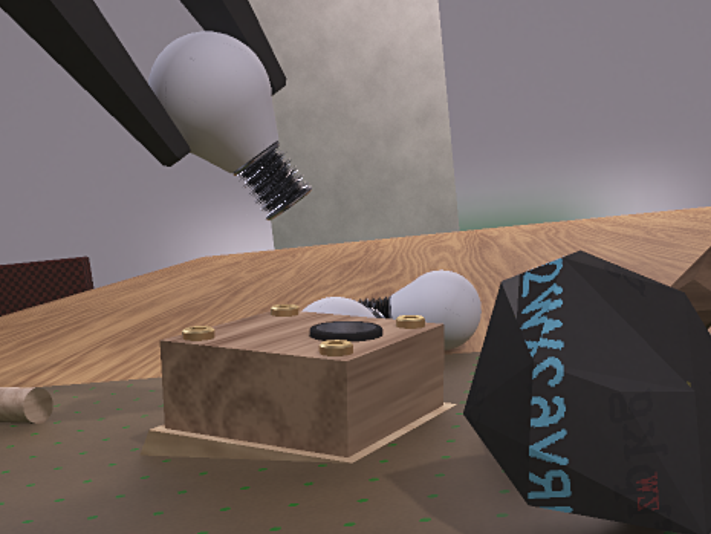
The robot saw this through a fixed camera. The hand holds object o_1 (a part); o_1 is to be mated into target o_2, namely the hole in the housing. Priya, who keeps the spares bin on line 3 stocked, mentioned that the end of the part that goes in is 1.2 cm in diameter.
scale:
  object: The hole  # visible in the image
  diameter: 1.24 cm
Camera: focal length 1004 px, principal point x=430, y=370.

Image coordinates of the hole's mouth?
x=346, y=327
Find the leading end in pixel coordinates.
x=290, y=205
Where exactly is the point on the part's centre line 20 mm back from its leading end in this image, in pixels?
x=230, y=123
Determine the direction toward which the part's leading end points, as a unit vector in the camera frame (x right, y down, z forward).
[0.56, 0.78, 0.27]
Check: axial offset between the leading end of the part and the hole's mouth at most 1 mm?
No
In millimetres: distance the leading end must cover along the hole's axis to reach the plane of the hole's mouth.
25 mm
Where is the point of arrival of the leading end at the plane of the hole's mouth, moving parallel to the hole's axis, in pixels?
x=293, y=323
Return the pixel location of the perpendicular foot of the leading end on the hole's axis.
x=344, y=206
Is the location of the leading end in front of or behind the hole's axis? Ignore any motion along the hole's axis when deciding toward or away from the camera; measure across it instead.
Behind
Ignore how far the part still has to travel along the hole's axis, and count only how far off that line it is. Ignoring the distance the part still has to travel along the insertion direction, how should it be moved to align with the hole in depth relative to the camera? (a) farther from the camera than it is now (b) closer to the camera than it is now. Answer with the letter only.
b
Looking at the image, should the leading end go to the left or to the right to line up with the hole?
Right
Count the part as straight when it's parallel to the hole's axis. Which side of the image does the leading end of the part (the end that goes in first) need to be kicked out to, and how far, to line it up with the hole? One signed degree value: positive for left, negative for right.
35°
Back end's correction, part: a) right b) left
a
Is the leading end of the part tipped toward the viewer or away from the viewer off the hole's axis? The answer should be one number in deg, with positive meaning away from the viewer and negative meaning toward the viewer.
2
